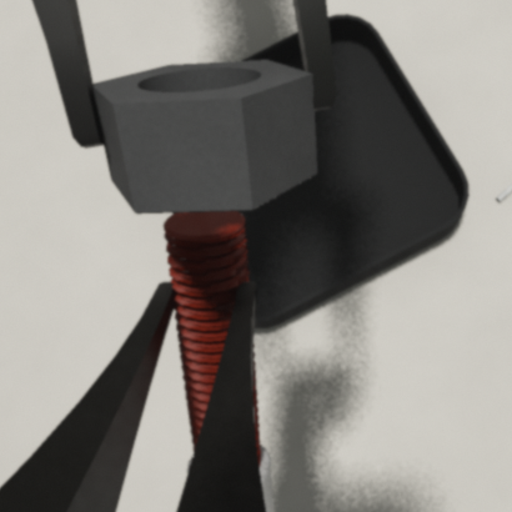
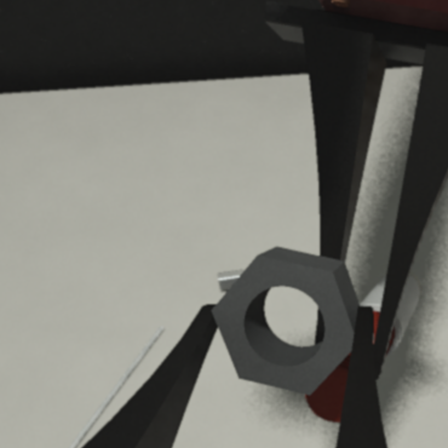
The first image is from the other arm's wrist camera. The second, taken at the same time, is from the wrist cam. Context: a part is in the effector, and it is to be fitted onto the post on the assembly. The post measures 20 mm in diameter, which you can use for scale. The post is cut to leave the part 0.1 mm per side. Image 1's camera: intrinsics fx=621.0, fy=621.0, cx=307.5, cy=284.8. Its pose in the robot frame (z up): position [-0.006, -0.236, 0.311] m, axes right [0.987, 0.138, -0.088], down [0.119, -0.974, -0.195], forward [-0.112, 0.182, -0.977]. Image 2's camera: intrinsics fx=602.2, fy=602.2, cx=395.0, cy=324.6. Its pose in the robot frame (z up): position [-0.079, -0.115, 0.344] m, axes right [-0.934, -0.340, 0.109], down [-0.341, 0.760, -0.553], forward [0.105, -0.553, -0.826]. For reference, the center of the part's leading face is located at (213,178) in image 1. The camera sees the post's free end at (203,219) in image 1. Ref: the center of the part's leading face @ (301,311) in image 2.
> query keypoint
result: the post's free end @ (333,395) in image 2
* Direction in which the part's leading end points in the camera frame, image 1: [0.05, 0.87, 0.48]
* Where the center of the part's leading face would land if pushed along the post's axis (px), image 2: (320,295)
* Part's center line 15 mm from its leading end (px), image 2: (286,325)
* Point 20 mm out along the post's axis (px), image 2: (317,420)
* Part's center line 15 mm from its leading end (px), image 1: (201,91)
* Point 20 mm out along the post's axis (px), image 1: (195,136)
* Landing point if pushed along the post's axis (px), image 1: (222,282)
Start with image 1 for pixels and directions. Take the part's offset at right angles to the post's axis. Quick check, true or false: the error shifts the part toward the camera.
True
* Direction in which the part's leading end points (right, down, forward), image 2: [0.09, -0.25, 0.96]
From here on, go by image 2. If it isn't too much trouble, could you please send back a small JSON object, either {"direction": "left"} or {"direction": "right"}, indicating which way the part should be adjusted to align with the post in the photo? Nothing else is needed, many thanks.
{"direction": "right"}
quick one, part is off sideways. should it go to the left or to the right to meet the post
to the right
